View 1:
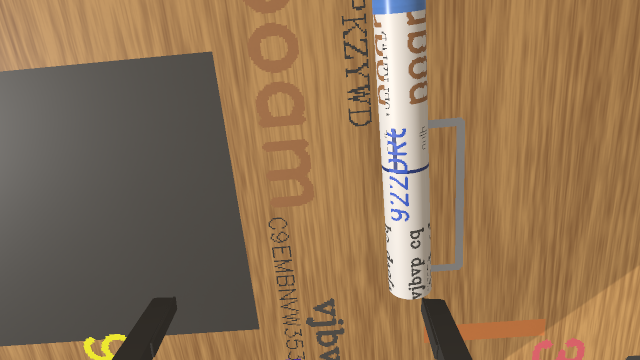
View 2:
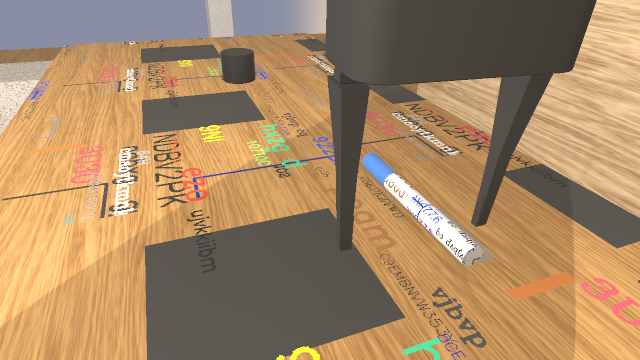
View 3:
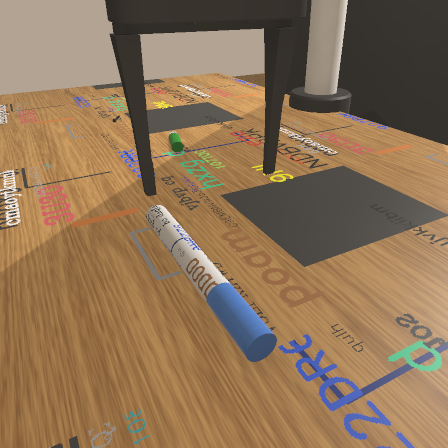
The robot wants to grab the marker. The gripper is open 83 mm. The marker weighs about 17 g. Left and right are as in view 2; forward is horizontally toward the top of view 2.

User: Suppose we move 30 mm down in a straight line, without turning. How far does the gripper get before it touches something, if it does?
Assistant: About 13 mm
